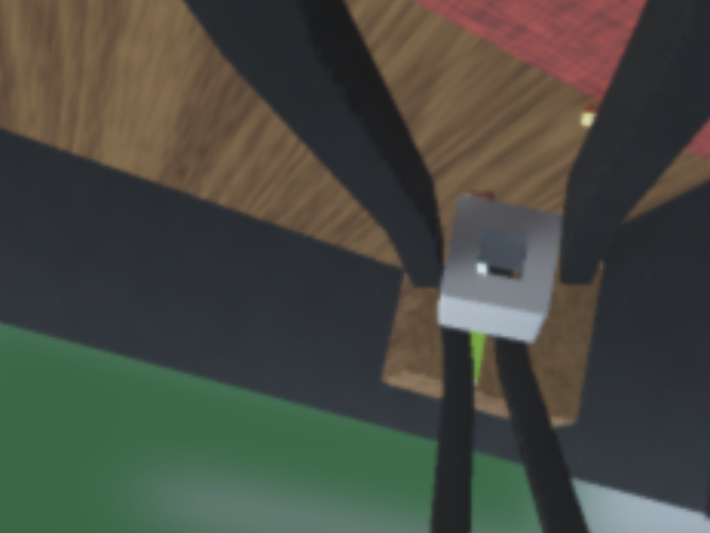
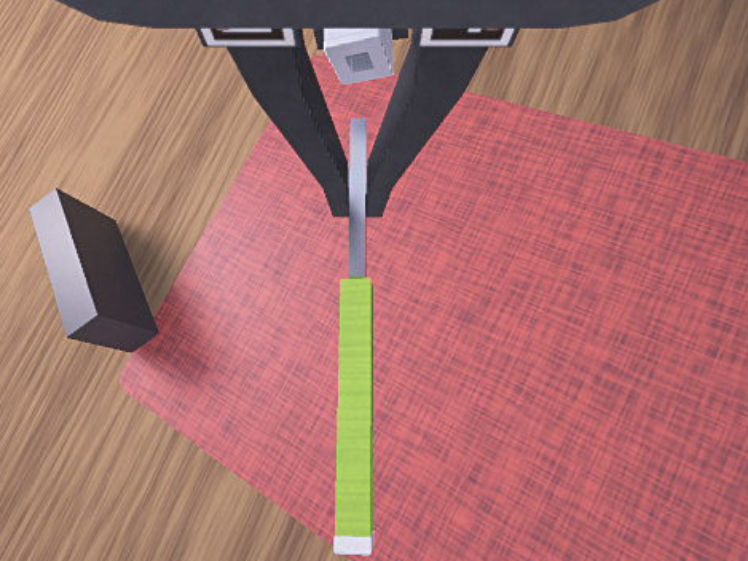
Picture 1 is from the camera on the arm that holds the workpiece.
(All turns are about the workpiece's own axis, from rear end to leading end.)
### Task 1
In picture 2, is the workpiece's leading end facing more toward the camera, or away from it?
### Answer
Toward
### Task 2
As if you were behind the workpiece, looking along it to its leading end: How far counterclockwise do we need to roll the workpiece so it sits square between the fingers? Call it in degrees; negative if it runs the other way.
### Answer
11
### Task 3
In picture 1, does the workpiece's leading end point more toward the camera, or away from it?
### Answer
Away
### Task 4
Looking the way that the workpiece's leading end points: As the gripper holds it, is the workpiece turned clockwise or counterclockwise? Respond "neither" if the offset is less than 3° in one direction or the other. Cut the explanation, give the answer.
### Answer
Clockwise
